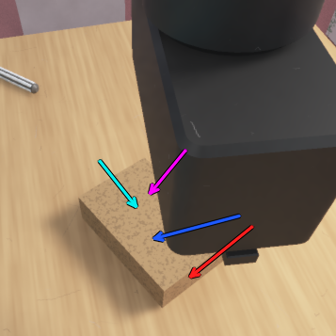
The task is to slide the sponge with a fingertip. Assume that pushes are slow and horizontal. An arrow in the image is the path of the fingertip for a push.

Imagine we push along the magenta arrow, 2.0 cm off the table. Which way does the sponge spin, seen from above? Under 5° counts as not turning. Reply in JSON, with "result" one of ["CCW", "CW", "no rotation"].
{"result": "CCW"}
